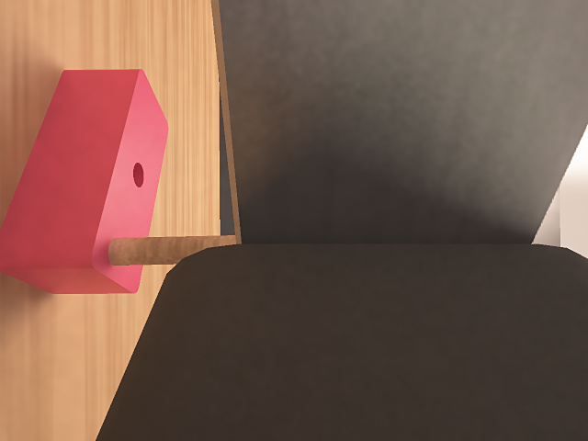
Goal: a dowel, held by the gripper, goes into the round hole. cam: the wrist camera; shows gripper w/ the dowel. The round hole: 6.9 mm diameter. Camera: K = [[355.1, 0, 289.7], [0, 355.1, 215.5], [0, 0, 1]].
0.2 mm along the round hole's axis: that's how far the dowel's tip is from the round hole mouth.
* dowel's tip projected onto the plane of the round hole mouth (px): (114, 251)
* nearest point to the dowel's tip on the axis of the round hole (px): (139, 175)
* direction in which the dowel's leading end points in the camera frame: [-1.00, 0.02, 0.01]
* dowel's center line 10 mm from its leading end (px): (157, 250)

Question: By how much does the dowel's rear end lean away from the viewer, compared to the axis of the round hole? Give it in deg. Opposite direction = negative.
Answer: 0

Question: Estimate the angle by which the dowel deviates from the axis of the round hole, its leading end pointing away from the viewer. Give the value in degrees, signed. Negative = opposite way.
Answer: 0

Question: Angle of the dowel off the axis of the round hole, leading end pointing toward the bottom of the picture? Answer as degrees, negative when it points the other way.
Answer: 1

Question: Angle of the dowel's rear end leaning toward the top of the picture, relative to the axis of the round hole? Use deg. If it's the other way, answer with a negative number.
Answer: 1

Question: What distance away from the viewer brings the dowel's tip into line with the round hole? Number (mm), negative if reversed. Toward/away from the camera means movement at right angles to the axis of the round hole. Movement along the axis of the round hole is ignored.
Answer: 14.2

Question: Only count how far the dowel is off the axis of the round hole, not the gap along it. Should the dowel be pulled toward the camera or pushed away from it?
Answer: pushed
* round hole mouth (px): (138, 175)
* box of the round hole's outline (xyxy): [133, 162, 143, 187]
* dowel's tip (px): (115, 251)
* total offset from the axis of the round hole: 24.2 mm
